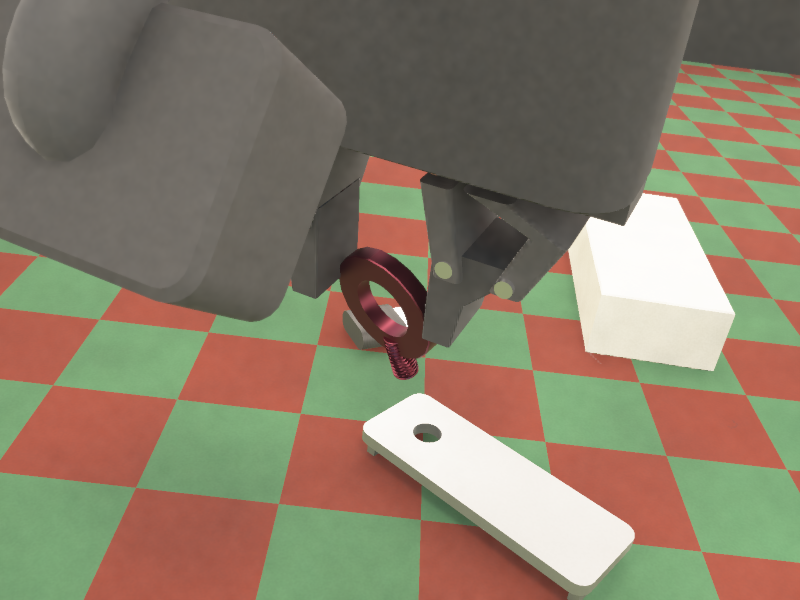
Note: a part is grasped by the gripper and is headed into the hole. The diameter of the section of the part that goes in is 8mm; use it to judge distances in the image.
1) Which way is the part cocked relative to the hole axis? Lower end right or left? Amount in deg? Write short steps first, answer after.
Lower end at (406, 371)
30 mm back along its center line: (384, 293)
If it were straight, that would be at (418, 283)
The difference has a component of 31.3 px left
At about 3.63 px/mm, that's 31.3 / 3.63 = 8.6 mm
Its back end leans asin(8.6 / 30) = 17° that way, so its lower end points right
Answer: Right, 17°
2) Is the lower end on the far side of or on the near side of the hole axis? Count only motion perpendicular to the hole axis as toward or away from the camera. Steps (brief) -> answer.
Lower end at (406, 371), hole at (427, 432)
Gap along the axis ≈ 18.8 mm
Pushed straight in, it lands at (399, 420)
Its miss has a component of 7.7 px to the far side
Scale that way ≈ 2.1 px/mm
Offset = 7.7 / 2.1 = 3.7 mm
Answer: Far side
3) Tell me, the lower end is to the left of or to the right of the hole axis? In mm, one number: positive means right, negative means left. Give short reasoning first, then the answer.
Lower end at (406, 371), hole at (427, 432)
Gap along the axis ≈ 18.8 mm
Pushed straight in, it lands at (399, 420)
Its miss has a component of 29.8 px left
Scale that way ≈ 3.26 px/mm
Offset = 29.8 / 3.26 = 9.1 mm
Answer: -9.1
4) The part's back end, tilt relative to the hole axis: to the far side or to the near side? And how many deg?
Near side, 10°
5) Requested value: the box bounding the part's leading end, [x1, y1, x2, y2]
[393, 362, 418, 380]
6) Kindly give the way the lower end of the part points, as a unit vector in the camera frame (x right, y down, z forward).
[0.20, 0.77, 0.61]
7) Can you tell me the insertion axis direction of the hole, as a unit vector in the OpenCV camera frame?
[-0.11, 0.85, 0.51]
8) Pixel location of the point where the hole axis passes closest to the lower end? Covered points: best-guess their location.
(435, 383)
